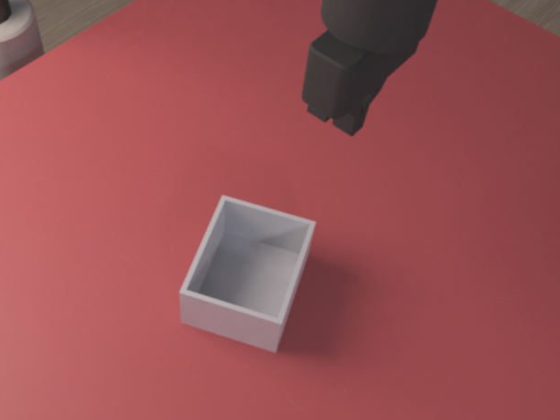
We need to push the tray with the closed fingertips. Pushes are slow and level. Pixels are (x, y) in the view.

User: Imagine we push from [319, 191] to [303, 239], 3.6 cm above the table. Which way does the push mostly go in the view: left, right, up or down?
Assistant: down

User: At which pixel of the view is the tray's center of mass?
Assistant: [248, 275]

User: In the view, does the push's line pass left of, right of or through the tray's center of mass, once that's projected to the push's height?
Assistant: Right of it

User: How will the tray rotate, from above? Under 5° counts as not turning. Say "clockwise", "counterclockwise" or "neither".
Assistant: clockwise
